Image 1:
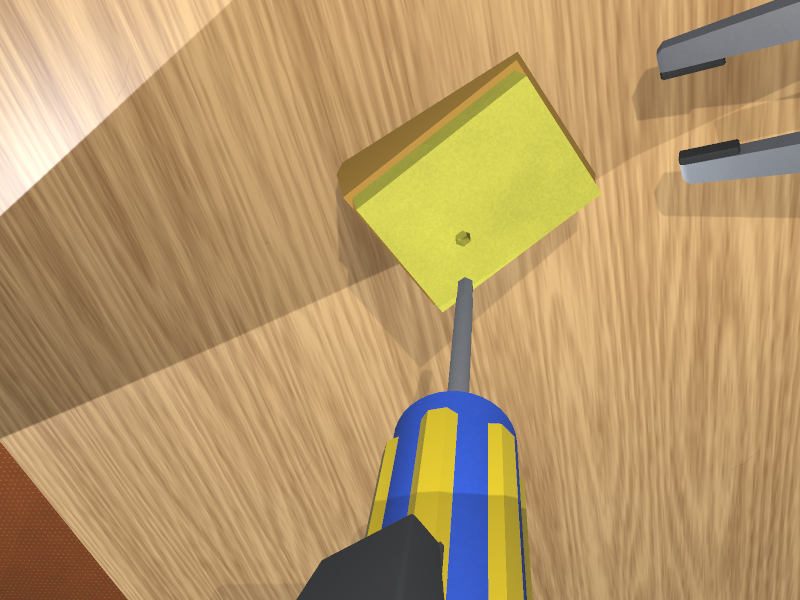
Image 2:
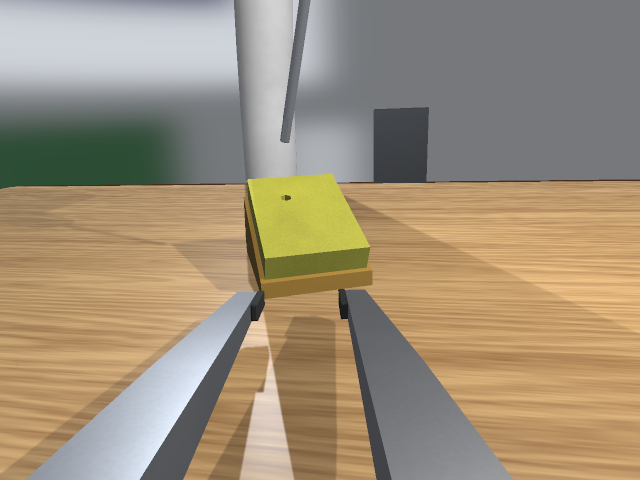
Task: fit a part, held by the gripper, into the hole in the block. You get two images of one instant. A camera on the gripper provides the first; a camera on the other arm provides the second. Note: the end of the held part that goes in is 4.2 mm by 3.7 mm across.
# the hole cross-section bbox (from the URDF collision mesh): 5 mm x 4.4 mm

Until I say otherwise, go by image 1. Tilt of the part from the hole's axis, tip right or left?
right

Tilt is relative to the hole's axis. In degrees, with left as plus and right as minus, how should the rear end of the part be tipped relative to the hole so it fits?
-15°
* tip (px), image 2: (284, 142)
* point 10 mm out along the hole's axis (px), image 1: (471, 250)
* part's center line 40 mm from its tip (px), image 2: (299, 40)
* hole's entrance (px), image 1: (463, 238)
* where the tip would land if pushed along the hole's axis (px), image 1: (446, 251)
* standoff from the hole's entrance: 24 mm

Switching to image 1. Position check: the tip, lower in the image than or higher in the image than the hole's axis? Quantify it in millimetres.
lower, 4 mm

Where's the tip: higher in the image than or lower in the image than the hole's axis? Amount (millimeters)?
lower, 4 mm

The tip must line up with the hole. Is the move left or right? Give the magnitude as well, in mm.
right, 5 mm

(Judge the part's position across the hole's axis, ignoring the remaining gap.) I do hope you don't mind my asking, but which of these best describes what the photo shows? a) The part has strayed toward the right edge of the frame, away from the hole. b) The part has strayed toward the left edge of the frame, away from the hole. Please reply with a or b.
b
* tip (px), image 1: (465, 284)
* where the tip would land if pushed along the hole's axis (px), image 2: (283, 190)
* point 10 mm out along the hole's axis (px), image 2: (286, 178)
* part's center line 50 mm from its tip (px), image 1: (459, 380)
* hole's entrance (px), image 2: (285, 197)

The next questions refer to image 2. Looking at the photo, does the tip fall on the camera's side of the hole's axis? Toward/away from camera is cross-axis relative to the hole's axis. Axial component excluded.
no

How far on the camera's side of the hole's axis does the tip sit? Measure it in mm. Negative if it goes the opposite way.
-6
